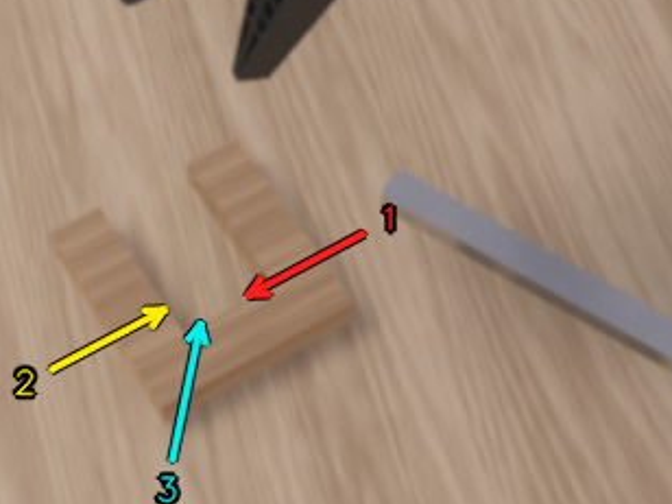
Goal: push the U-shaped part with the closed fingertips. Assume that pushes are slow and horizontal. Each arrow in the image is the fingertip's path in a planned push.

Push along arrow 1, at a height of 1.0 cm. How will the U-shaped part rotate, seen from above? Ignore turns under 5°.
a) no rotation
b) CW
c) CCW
b

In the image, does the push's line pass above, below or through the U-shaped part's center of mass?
Below it

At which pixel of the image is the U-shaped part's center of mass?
(208, 287)

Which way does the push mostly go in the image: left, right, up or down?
left

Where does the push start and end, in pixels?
From (362, 234) to (249, 294)
